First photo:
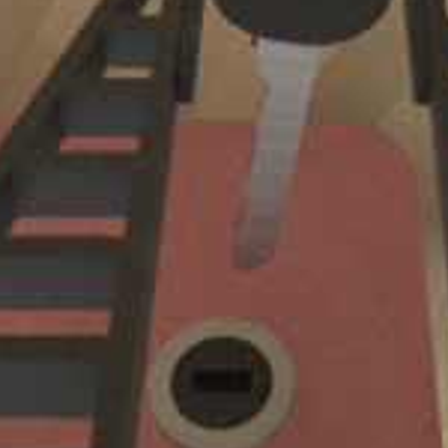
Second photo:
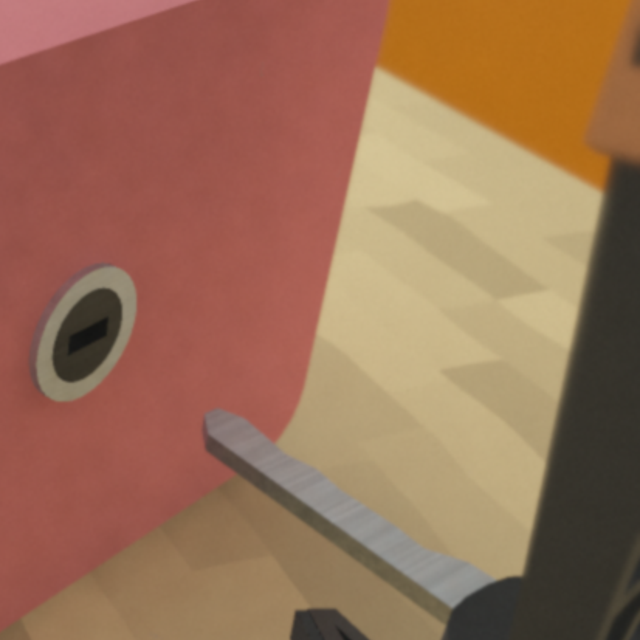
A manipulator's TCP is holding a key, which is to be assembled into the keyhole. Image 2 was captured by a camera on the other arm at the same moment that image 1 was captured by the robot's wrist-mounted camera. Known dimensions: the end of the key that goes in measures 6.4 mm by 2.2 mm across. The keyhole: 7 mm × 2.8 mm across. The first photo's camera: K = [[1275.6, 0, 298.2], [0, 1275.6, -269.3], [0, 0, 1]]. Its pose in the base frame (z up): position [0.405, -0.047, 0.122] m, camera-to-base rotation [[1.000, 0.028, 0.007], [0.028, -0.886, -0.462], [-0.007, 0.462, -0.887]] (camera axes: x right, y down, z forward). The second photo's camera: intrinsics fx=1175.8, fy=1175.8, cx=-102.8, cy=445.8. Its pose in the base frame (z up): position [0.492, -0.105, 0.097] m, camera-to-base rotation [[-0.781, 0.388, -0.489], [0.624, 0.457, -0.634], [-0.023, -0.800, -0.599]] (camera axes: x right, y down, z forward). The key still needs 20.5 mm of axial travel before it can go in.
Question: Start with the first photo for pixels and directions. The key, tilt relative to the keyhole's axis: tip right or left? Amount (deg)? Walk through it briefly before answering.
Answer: Tip at (243, 262)
30 mm back along its center line: (284, 59)
If it were straight, that would be at (238, 57)
The difference has a component of 45.6 px right
At about 9.85 px/mm, that's 45.6 / 9.85 = 4.6 mm
Its rear end leans asin(4.6 / 30) = 9° that way, so its tip points left
Final answer: 9 deg left
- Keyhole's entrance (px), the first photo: (221, 381)
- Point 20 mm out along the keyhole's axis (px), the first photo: (217, 265)
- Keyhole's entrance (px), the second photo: (87, 335)
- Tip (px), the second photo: (209, 418)
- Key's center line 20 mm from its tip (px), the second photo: (353, 519)
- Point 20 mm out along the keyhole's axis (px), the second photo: (222, 406)
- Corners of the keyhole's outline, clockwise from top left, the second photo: (68, 336), (108, 315), (106, 335), (67, 356)
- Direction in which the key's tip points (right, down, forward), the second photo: [-0.52, -0.51, 0.69]
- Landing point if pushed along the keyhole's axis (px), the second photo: (70, 344)
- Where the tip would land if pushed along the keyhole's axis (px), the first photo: (246, 381)
